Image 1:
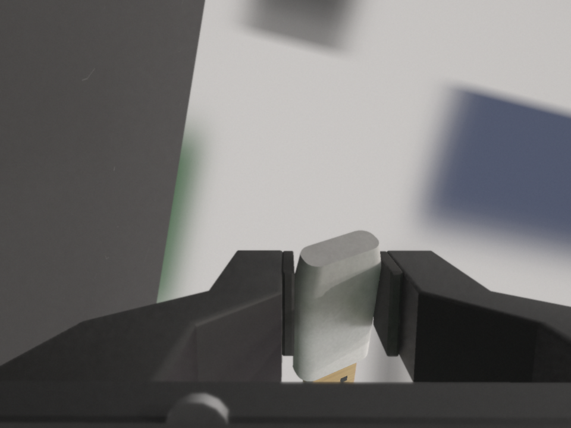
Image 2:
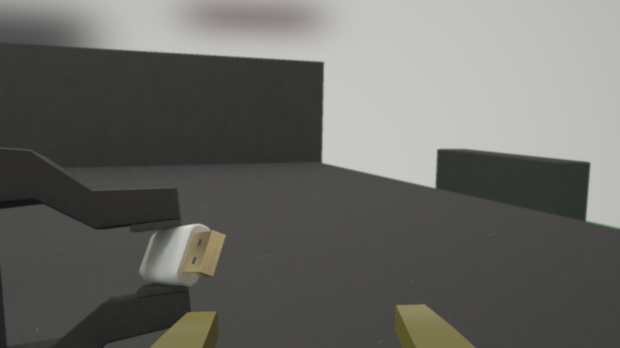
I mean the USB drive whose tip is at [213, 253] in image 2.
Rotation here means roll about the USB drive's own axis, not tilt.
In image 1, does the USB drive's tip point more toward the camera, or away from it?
Away
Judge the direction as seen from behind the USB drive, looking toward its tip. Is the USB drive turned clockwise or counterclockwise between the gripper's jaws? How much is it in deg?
Counterclockwise, 26.4°
